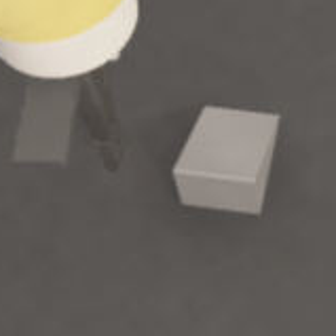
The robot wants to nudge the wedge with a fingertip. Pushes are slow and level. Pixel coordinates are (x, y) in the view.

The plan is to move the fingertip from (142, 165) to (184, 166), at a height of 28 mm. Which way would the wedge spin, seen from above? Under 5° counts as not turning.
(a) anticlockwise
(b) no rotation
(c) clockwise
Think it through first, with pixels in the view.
In the view, it goes mostly right.
The center of mass is at (226, 162). Projected to the push's height, it's at (223, 147).
The push's line passes below the center of mass.
Pushing right, below the center of mass, turns it counterclockwise.
Answer: a
